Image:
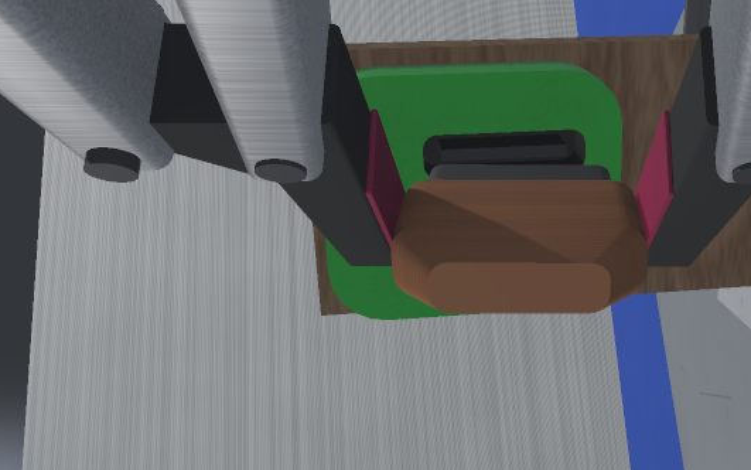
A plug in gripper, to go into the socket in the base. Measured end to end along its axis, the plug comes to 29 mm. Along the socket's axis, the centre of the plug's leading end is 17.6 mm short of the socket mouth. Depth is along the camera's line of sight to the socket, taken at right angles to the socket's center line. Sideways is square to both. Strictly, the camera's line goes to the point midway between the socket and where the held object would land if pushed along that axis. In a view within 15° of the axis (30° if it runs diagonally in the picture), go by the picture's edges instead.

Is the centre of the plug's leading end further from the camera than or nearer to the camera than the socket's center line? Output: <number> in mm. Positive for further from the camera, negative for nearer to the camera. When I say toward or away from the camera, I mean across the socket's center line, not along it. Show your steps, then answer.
Leading end at (520, 184), socket at (505, 154)
Gap along the axis ≈ 17.6 mm
Pushed straight in, it lands at (505, 155)
Its miss has a component of 1.4 px further from the camera
Scale that way ≈ 5.91 px/mm
Offset = 1.4 / 5.91 = 0.2 mm
Final answer: 0.2
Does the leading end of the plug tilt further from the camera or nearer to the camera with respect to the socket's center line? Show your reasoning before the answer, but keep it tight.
Leading end at (520, 184)
20 mm back along its center line: (519, 251)
If it were straight, that would be at (542, 228)
The difference has a component of 12.0 px further from the camera
At about 7.51 px/mm, that's 12.0 / 7.51 = 1.6 mm
Its back end leans asin(1.6 / 20) = 5° that way, so its leading end points nearer to the camera
Final answer: nearer
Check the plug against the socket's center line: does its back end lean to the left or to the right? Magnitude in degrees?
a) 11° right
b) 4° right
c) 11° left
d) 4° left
c
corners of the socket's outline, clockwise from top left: (422, 135), (585, 128), (585, 171), (424, 179)
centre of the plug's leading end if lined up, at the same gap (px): (520, 182)
